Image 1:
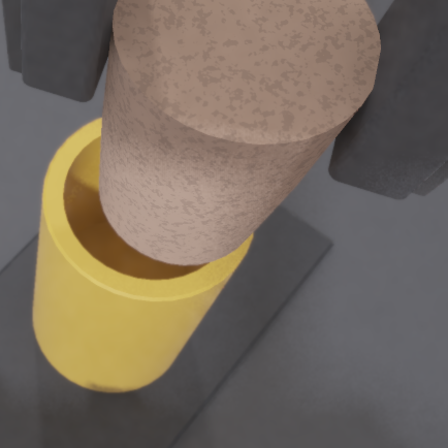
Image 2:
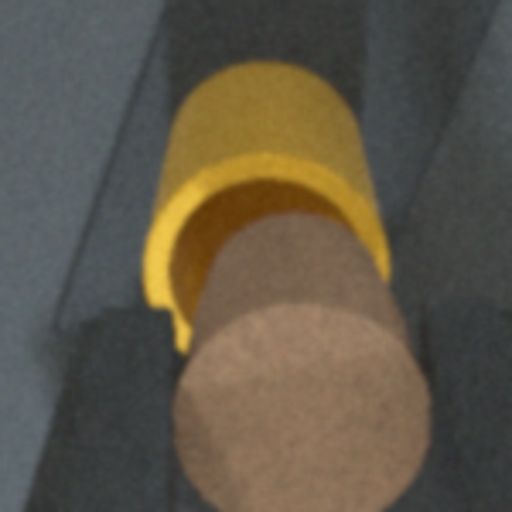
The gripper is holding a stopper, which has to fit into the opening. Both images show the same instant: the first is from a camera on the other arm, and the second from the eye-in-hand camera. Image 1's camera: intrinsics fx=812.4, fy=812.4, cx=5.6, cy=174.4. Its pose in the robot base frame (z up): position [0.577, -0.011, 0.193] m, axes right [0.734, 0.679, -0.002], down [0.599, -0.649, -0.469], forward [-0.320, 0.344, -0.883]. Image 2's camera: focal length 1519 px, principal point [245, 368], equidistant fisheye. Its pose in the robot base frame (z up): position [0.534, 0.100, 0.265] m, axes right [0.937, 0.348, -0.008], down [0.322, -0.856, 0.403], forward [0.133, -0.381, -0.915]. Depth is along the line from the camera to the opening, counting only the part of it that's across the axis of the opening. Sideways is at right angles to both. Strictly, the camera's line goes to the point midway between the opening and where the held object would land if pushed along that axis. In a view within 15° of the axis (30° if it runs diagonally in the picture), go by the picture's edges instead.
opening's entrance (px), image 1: [149, 198]
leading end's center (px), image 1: [179, 190]
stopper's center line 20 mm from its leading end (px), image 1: [213, 108]
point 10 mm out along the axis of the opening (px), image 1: [161, 164]
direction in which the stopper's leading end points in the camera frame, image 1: [0.00, 0.47, 0.88]
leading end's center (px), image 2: [294, 299]
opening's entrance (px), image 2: [266, 272]
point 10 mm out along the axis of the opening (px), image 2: [266, 302]
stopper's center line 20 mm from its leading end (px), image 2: [299, 366]
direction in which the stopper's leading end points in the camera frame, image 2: [0.01, -0.40, 0.91]
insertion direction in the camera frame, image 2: [0.01, -0.40, 0.91]
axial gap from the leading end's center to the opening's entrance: 6.7 mm
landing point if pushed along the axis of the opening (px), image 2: [293, 279]
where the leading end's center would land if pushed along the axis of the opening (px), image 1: [170, 211]
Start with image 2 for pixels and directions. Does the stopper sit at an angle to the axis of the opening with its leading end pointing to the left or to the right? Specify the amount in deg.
0°
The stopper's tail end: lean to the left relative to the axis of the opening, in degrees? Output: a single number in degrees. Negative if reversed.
0
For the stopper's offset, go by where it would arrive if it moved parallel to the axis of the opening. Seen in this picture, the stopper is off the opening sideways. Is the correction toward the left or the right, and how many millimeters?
Toward the left, 3.3 mm
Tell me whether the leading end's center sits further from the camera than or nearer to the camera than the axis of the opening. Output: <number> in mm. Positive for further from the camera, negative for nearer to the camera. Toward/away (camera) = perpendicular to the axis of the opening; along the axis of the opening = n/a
1.0
